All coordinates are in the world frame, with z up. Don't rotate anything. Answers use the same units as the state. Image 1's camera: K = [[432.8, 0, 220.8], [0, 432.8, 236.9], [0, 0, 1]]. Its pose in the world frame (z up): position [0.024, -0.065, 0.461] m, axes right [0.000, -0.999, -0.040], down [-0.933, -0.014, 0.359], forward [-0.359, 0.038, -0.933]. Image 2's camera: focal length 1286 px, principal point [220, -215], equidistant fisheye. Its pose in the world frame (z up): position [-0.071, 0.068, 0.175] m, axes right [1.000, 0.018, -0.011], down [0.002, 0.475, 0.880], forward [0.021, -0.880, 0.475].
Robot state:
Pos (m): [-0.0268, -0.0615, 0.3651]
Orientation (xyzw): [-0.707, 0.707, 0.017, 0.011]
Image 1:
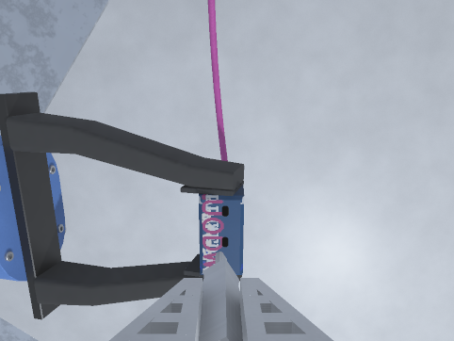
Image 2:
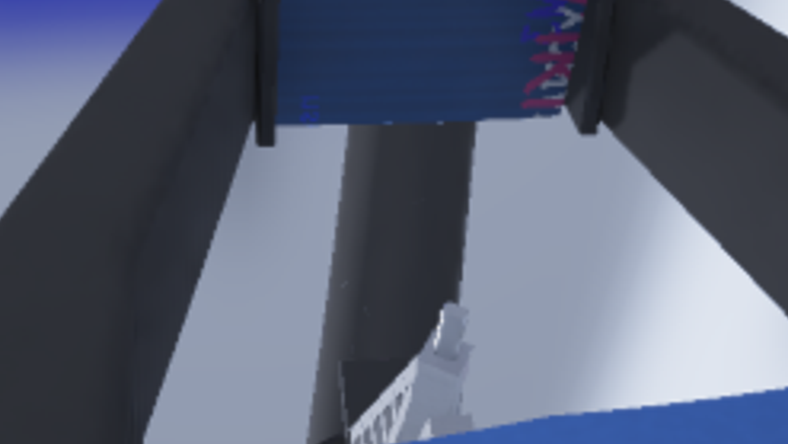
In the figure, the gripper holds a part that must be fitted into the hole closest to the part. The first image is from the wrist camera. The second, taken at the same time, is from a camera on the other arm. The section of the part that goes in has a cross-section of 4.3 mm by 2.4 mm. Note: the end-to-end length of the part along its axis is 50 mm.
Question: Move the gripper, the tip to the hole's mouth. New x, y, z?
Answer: [-0.0286, -0.0610, 0.3126]
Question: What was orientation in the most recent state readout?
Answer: [-0.707, 0.707, 0.017, 0.011]
